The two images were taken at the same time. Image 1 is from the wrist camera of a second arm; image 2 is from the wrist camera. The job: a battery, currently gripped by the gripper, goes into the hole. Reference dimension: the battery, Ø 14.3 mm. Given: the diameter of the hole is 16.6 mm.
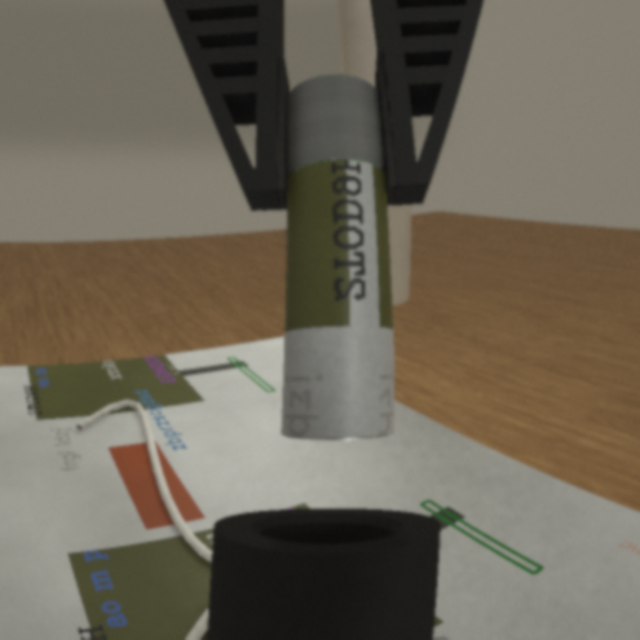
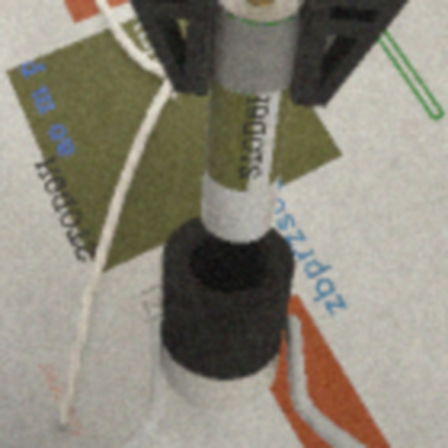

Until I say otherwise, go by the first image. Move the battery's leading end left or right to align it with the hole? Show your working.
Leading end at [337, 436], hole at [327, 526]
Gap along the axis ≈ 12.2 mm
Pushed straight in, it lands at [334, 526]
Its miss has a component of 6.9 px right
Scale that way ≈ 8.08 px/mm
Offset = 6.9 / 8.08 = 0.9 mm
So: left
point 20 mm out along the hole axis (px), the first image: [331, 378]
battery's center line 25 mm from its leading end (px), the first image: [338, 253]
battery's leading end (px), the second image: [237, 216]
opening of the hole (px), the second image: [228, 258]
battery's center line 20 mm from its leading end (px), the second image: [245, 141]
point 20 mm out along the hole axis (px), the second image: [235, 190]
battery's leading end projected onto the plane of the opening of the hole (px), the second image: [233, 257]
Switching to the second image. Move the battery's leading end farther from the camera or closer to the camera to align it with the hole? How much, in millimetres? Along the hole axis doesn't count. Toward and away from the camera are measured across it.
0.5 mm closer
